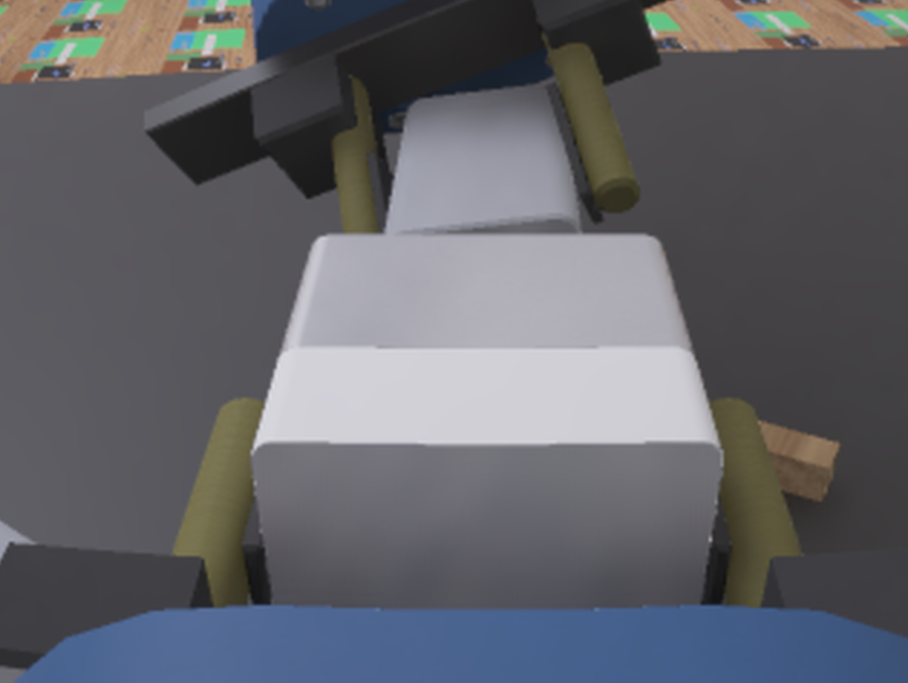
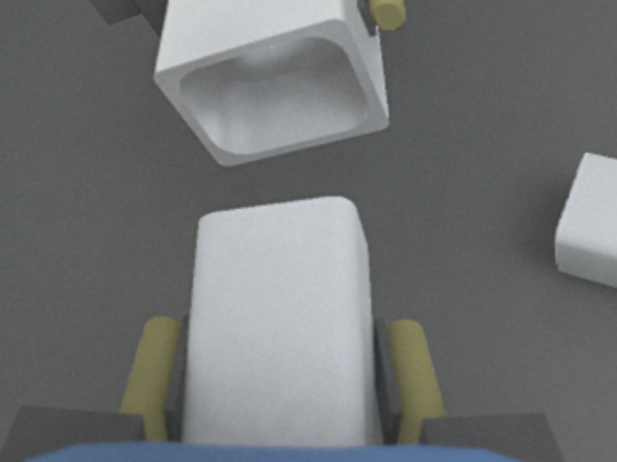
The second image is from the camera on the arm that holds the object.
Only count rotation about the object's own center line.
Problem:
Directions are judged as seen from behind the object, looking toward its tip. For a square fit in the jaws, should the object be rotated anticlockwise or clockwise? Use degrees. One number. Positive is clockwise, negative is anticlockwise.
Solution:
15

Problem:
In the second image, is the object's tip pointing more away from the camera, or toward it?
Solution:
Away

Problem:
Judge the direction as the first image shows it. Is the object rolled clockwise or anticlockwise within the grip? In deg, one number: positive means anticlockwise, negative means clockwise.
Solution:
-15

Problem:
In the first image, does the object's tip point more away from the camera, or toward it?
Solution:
Toward

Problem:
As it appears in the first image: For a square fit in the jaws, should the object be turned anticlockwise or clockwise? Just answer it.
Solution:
Anticlockwise
